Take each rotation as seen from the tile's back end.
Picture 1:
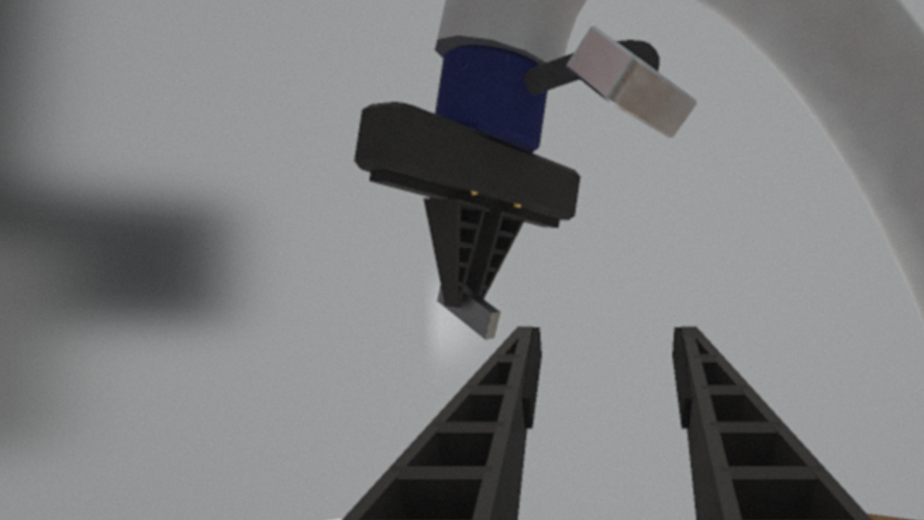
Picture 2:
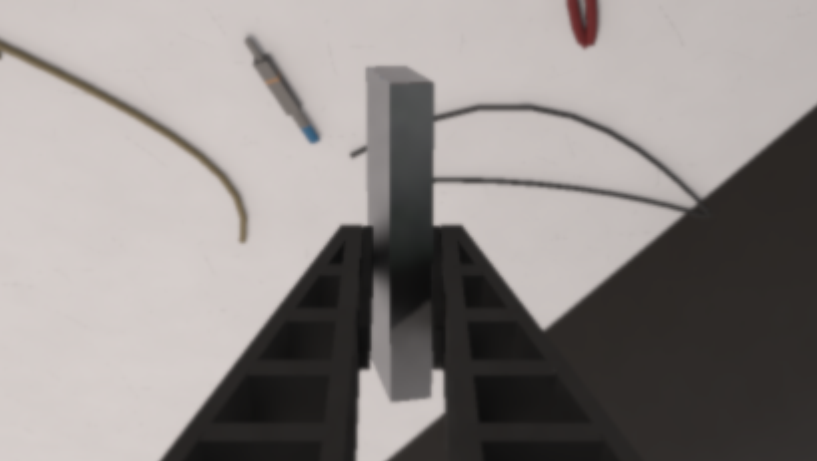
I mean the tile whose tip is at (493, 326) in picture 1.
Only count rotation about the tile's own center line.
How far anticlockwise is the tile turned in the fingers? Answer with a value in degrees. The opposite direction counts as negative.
-13.0
